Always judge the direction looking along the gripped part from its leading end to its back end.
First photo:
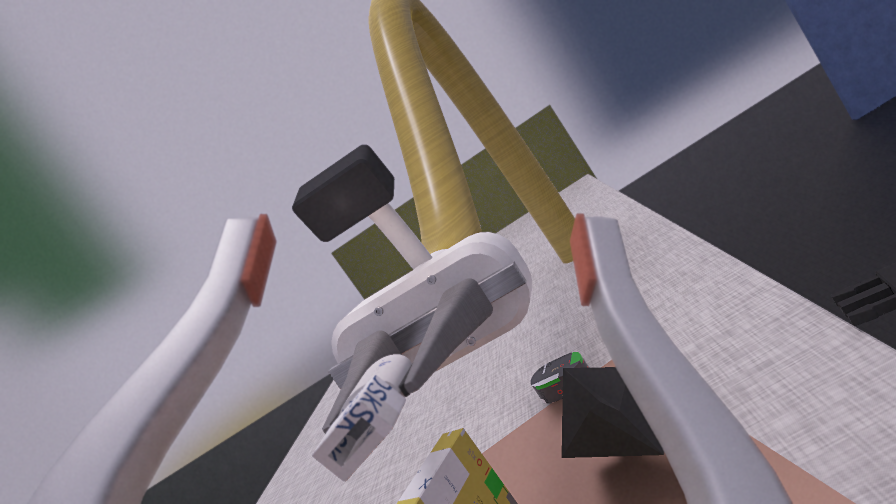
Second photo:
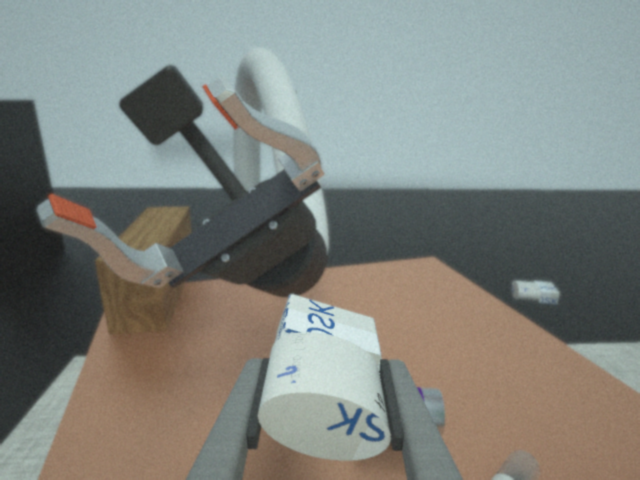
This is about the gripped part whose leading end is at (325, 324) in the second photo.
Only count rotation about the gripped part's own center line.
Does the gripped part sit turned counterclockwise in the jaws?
yes

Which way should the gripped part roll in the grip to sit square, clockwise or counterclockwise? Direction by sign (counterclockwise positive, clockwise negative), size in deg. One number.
-18
